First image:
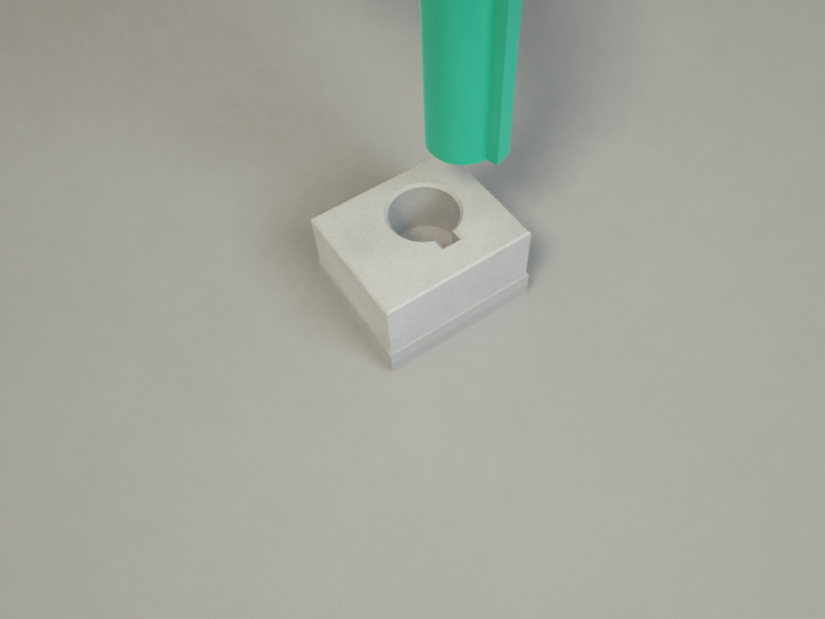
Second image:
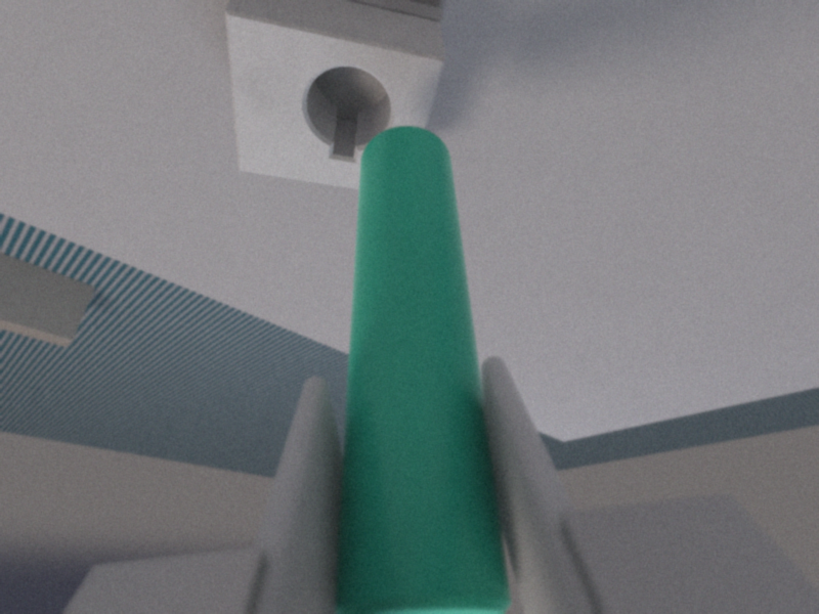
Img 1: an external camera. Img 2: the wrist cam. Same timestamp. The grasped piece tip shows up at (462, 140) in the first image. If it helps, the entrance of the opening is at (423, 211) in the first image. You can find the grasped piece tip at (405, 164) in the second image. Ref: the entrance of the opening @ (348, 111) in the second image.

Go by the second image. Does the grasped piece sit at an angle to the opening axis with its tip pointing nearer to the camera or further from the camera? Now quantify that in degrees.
0 deg

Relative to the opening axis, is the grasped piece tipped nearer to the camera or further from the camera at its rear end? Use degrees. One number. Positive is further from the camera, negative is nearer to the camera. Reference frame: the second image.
0

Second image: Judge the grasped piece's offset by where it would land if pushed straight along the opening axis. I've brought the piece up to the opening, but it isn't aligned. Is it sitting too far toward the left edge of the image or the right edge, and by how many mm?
The right edge, 14.2 mm

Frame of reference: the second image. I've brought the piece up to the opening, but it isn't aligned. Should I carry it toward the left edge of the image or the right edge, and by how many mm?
The left edge, 14.2 mm

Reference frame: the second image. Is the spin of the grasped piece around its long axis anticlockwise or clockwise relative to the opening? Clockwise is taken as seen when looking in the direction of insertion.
anticlockwise

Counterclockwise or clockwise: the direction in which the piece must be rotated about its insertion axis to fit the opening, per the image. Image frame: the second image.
clockwise

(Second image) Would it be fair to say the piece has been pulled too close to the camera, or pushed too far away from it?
pushed

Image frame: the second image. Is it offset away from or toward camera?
Away
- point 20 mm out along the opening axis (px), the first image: (421, 162)
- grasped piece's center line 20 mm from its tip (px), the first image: (463, 82)
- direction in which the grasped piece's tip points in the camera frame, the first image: [0.04, 0.57, 0.82]
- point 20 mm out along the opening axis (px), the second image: (344, 158)
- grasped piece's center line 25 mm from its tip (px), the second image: (408, 240)
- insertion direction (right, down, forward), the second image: [-0.03, -0.79, 0.61]
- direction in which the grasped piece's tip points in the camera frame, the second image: [-0.03, -0.79, 0.61]
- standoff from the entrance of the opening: 19.4 mm
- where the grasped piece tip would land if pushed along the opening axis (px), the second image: (404, 119)
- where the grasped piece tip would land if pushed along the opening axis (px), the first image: (461, 189)
